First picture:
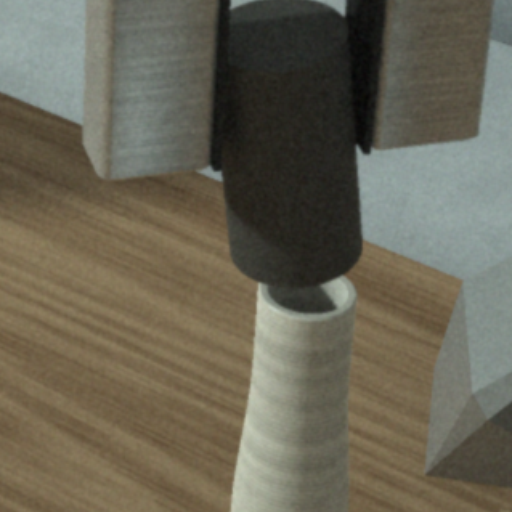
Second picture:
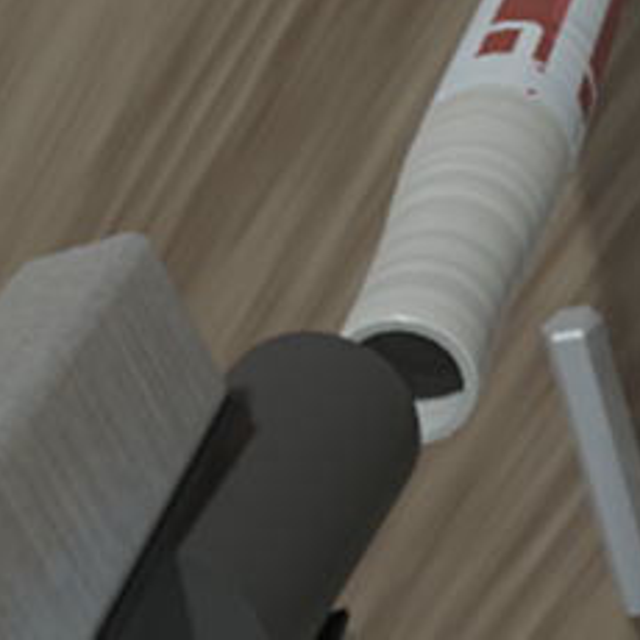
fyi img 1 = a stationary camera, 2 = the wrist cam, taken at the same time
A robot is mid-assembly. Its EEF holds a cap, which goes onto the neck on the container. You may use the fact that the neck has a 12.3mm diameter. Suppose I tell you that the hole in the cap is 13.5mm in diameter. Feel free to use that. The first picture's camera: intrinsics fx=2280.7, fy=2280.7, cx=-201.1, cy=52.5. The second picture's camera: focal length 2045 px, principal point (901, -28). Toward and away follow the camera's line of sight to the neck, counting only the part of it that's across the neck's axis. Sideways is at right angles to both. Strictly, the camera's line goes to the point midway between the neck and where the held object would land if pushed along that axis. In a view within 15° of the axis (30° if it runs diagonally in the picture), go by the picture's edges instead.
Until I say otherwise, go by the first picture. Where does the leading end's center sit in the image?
(296, 249)
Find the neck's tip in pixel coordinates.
(307, 290)
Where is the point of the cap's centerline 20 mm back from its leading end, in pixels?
(284, 115)
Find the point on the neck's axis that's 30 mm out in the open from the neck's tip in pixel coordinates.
(324, 86)
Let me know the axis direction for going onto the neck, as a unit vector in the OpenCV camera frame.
[0.04, 0.87, 0.49]
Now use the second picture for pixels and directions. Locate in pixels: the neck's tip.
(402, 383)
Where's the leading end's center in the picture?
(319, 426)
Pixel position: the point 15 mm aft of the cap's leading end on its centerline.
(246, 525)
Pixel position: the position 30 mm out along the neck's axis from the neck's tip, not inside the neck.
(301, 632)
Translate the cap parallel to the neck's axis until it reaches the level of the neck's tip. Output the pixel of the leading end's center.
(349, 361)
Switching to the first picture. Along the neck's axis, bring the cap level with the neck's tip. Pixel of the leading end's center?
(291, 308)
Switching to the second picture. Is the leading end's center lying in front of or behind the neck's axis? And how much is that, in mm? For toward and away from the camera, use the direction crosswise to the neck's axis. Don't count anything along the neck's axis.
in front, 0.2 mm
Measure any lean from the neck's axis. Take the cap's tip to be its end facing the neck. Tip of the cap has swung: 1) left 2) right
2
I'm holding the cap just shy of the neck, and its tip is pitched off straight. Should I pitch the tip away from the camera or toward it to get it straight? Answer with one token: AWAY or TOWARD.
TOWARD
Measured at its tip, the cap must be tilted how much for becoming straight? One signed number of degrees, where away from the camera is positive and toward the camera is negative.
-5°
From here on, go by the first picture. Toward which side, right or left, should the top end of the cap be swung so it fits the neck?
right
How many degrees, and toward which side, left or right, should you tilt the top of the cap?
7 degrees, right
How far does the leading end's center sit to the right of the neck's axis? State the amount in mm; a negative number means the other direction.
-1.8
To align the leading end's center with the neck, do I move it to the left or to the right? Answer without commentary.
right
